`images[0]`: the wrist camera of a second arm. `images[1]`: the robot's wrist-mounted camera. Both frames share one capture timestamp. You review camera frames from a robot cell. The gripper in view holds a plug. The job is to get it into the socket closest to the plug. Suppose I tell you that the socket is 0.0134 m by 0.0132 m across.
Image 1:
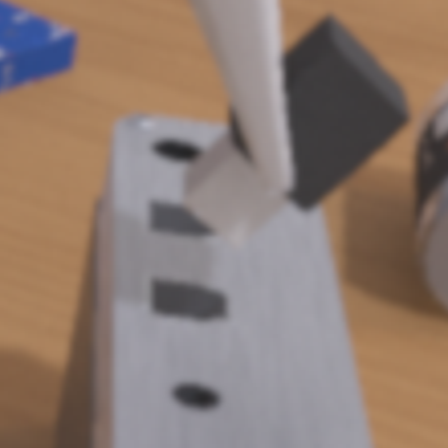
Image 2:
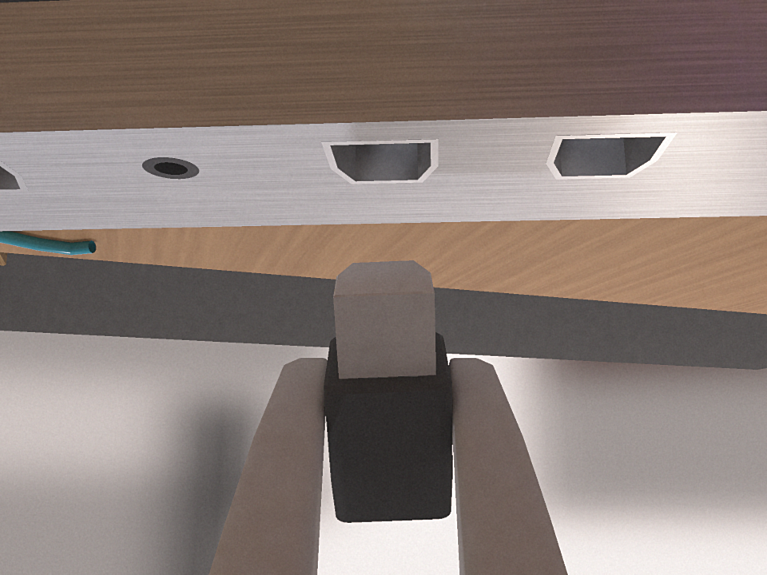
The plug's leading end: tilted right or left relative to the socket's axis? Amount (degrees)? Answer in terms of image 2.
left, 2°

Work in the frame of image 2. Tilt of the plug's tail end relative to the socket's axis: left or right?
right

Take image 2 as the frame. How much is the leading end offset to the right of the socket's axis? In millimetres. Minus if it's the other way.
0.0

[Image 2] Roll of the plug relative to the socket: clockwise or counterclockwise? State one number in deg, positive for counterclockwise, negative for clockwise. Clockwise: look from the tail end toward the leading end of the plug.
-4

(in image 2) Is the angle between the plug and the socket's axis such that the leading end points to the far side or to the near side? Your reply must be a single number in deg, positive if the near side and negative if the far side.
+35

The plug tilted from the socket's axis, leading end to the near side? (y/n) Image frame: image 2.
yes
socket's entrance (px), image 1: (189, 301)
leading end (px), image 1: (209, 212)
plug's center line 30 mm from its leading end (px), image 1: (351, 82)
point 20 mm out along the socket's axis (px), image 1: (213, 193)
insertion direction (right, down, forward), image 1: [-0.11, 0.78, 0.61]
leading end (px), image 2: (383, 276)
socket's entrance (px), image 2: (383, 163)
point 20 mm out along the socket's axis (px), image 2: (383, 300)
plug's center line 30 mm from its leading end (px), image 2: (391, 462)
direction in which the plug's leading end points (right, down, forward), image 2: [-0.04, -0.93, -0.36]
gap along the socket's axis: 16.6 mm
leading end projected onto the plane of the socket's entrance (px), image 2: (383, 163)
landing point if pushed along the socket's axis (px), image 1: (189, 301)
